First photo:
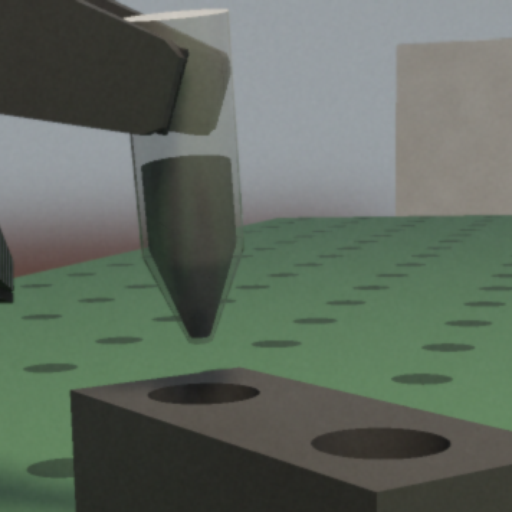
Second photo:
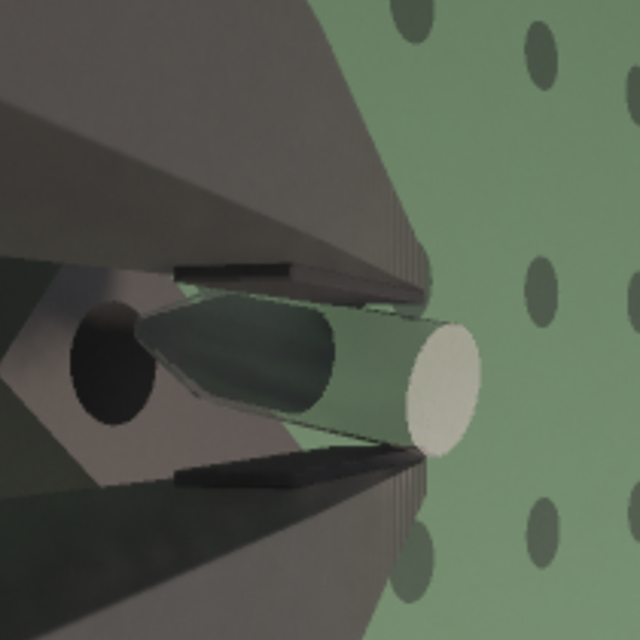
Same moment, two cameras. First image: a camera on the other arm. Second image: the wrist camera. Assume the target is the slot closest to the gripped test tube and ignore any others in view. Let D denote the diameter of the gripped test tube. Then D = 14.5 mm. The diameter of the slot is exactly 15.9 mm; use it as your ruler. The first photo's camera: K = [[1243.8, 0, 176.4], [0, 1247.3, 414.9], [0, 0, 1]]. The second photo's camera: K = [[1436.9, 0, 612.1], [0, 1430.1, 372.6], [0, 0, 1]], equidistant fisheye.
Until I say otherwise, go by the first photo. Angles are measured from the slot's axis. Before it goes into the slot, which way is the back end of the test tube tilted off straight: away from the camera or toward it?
The back end is tilted 9.4° toward the camera.
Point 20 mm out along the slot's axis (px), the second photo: (233, 361)
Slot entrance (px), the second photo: (114, 363)
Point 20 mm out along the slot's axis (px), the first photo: (199, 250)
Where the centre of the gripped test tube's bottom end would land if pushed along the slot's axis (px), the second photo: (105, 329)
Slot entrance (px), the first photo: (203, 393)
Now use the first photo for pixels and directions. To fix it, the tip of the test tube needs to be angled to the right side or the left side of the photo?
It needs to be angled to the left side.
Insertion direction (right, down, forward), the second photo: [-0.91, 0.00, 0.42]
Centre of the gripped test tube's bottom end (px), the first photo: (200, 340)
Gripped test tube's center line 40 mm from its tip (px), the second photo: (409, 383)
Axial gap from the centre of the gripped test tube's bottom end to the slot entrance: 6.8 mm
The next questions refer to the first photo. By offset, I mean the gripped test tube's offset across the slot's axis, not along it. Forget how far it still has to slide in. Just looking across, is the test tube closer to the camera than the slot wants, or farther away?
farther away
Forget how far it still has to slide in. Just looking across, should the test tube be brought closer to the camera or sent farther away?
closer
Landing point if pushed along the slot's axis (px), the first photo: (201, 387)
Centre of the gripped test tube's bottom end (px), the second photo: (143, 327)
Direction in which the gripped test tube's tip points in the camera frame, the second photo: [-0.89, -0.17, 0.41]
